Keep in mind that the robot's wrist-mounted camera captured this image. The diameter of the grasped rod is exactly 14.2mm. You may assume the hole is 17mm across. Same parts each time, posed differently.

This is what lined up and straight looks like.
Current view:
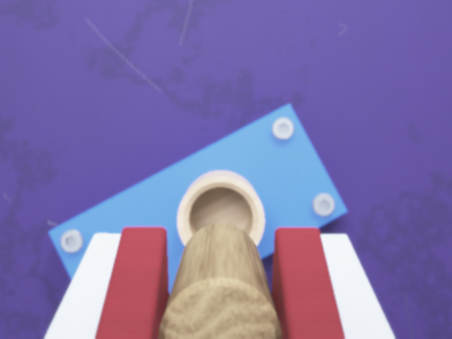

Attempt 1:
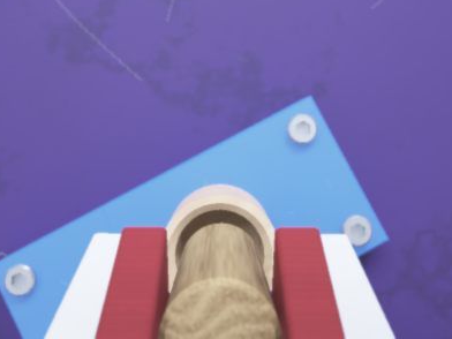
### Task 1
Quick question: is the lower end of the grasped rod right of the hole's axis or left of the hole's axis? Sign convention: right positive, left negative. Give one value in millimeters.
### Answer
+0.2
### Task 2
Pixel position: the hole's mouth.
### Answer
(219, 256)
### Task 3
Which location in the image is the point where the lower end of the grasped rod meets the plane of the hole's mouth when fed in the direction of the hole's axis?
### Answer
(220, 257)
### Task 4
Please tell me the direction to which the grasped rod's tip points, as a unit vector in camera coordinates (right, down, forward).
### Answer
[-0.01, 0.11, 0.99]

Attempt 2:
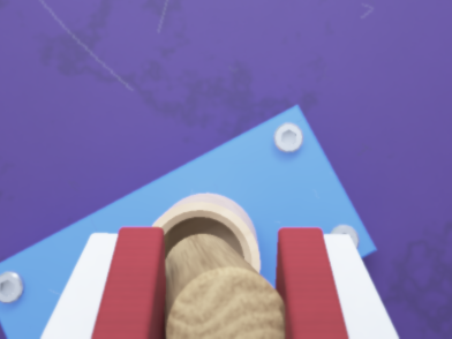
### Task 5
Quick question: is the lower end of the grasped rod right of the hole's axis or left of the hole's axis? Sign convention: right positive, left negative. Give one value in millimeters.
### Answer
+0.8
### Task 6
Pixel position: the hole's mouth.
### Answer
(199, 263)
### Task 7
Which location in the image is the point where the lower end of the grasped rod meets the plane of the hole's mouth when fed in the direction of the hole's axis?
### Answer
(203, 268)
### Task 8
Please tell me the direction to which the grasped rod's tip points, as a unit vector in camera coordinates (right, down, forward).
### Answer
[-0.12, 0.18, 0.98]

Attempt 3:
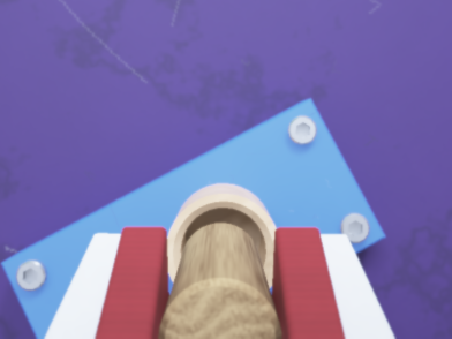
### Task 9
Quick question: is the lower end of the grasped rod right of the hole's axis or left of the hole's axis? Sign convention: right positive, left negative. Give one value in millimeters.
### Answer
-0.5
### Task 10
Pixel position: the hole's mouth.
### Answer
(223, 252)
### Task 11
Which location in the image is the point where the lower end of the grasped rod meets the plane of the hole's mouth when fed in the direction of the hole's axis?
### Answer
(220, 251)
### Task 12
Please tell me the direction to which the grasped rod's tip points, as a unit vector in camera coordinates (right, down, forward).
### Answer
[-0.01, 0.10, 0.99]
